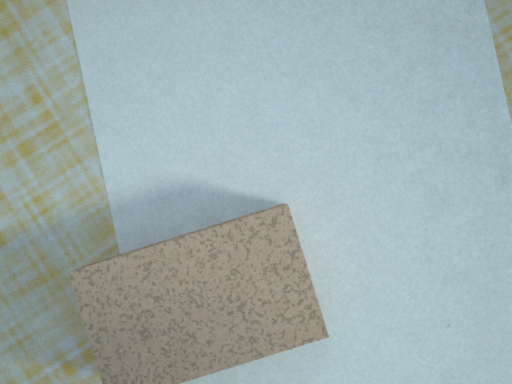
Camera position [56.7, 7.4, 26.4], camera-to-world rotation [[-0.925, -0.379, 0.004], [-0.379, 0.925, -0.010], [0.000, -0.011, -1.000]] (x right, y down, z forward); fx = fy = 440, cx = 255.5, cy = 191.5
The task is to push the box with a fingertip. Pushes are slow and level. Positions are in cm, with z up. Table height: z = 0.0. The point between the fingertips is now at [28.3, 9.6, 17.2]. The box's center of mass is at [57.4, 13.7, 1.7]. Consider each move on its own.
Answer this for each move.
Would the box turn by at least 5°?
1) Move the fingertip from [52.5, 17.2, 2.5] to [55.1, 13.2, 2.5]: Yes.
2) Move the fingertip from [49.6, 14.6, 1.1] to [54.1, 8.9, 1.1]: Yes.
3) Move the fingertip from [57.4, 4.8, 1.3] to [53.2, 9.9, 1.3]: Yes.
